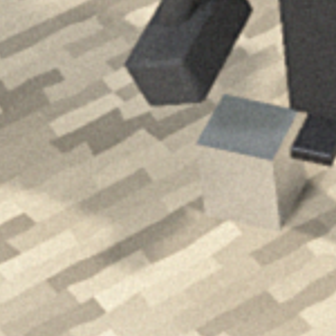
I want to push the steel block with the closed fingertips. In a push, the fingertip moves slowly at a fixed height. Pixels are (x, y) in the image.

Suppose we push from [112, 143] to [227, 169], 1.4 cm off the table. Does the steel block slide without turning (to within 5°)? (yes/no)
yes
